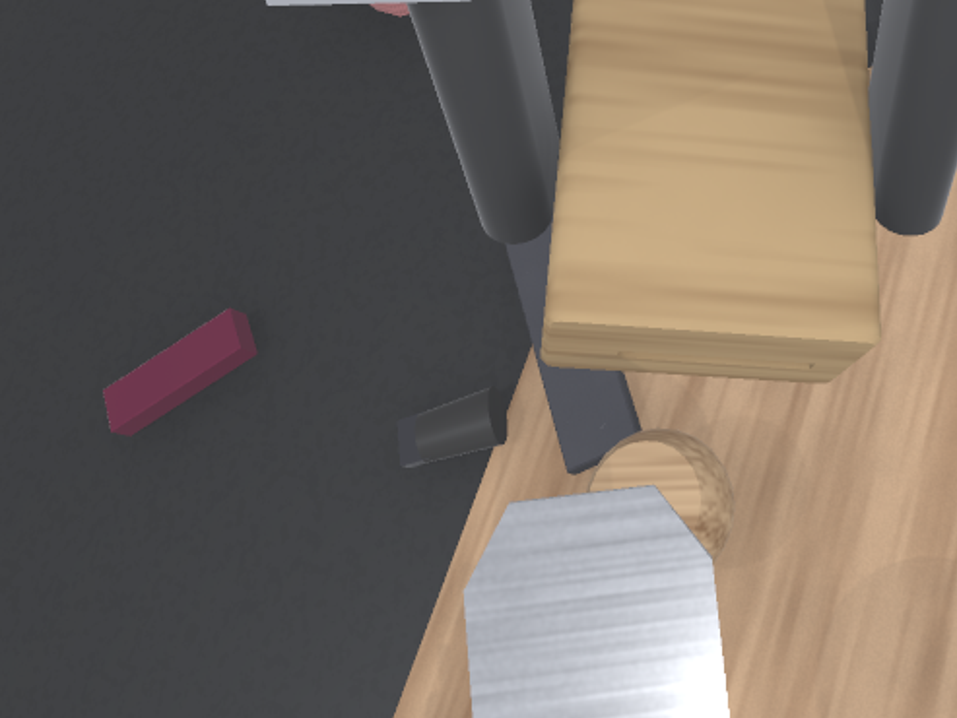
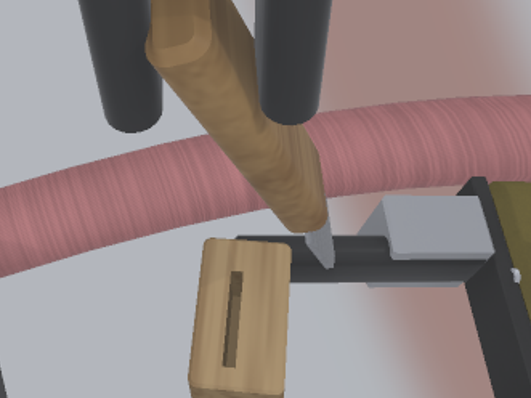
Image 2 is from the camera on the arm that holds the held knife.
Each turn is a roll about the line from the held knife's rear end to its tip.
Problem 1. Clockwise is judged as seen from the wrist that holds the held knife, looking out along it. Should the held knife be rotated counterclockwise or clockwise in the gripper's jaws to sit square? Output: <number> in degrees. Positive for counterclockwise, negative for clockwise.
-1
